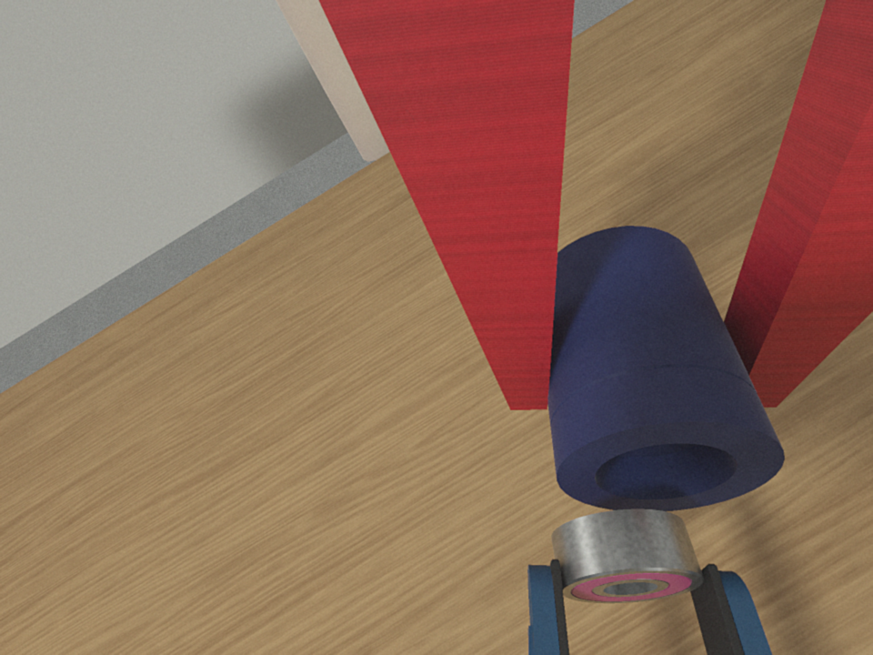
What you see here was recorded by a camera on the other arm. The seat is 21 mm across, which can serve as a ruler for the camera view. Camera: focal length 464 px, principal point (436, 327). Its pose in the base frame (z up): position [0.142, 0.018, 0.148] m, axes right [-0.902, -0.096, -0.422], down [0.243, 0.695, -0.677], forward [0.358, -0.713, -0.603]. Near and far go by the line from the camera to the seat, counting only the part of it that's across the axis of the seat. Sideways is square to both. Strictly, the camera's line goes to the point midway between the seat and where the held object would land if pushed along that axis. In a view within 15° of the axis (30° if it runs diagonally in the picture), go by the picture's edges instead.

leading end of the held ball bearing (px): (615, 532)
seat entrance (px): (663, 474)
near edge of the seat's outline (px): (659, 444)
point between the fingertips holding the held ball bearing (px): (625, 570)
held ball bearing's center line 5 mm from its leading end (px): (624, 566)
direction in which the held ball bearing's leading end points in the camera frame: [-0.01, -0.75, 0.66]
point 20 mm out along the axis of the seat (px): (702, 620)
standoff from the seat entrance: 7.4 mm
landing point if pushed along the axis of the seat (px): (607, 487)
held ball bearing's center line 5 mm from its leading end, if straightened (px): (622, 566)
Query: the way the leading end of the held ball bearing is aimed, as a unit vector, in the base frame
[0.06, -0.99, 0.11]
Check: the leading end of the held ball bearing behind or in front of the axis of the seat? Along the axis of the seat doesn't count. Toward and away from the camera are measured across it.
behind
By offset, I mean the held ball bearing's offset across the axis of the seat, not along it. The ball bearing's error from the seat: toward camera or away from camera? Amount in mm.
Away from camera, 3.0 mm.
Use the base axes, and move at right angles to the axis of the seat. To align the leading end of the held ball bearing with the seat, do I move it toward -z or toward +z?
+z
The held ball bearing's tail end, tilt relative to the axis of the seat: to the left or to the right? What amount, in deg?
right, 4 deg
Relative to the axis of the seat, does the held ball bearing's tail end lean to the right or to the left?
right
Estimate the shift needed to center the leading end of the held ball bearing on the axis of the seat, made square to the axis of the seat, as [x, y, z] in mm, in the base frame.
[-9.1, 0.2, 2.5]
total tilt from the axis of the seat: 4 deg
